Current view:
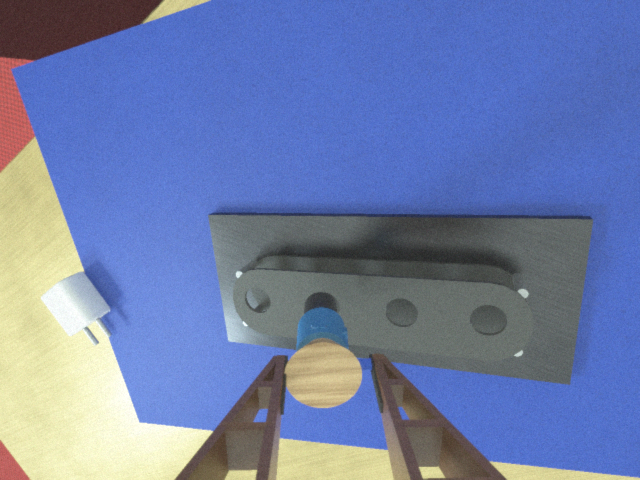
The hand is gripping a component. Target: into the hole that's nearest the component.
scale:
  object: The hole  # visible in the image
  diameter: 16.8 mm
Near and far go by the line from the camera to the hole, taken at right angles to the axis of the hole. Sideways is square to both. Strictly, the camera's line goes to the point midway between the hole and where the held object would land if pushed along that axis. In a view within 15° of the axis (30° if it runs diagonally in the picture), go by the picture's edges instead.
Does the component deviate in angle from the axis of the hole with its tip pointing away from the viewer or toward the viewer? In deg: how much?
Away, 10 degrees
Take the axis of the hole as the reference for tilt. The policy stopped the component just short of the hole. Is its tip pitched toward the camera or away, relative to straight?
Its tip is pitched away from the camera.
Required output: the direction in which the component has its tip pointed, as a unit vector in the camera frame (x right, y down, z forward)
[-0.02, -0.32, 0.95]
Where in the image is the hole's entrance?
[325, 306]
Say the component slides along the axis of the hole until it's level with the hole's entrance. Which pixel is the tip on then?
[329, 291]
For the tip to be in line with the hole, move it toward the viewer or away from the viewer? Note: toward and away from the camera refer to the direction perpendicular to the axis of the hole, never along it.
Away
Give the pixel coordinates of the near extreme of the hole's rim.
[332, 295]
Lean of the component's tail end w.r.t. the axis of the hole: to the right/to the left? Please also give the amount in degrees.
Right, 16 degrees
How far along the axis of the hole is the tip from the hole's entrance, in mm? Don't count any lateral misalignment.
17 mm
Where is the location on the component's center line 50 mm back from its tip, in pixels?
[322, 366]
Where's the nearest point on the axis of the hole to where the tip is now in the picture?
[315, 320]
